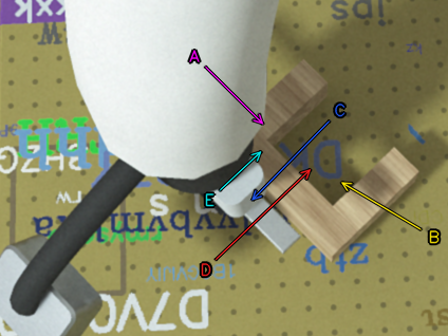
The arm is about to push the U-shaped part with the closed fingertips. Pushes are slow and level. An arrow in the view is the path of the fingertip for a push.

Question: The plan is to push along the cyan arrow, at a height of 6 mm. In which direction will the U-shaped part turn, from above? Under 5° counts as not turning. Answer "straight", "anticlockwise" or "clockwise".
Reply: clockwise
